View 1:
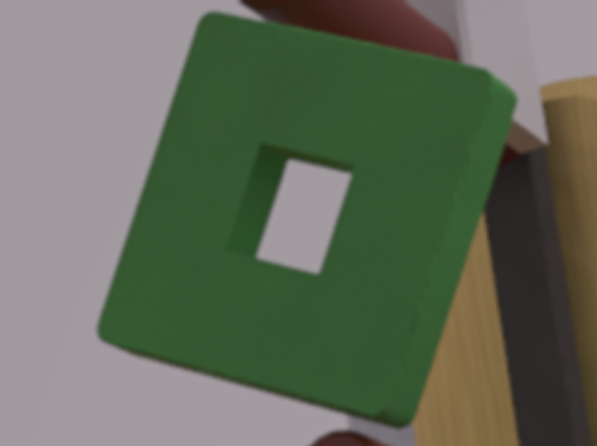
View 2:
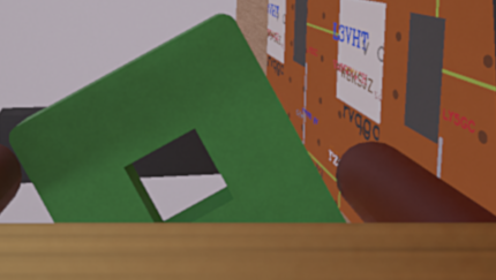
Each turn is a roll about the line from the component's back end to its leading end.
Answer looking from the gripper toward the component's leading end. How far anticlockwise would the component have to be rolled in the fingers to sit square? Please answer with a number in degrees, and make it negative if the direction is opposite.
-29
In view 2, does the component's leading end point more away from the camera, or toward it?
away
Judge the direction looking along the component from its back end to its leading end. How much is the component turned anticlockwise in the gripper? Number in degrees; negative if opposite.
29
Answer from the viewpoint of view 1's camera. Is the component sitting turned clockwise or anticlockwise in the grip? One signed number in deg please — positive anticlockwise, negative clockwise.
-29
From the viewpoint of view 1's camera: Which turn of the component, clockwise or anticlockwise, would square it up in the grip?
anticlockwise
